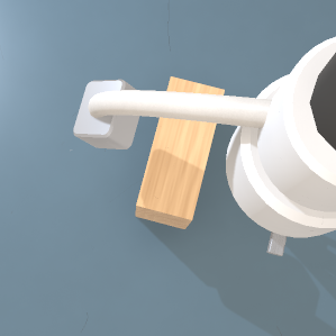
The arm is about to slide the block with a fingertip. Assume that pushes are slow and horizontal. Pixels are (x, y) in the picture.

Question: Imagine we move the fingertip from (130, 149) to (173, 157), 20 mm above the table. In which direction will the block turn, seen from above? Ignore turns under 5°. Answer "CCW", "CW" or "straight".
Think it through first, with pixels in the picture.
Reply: In the picture, it goes mostly right.
The center of mass is at (178, 156).
The push's line passes through the center of mass.
Pushing right, through the center of mass, slides it with almost no turn.
Answer: straight
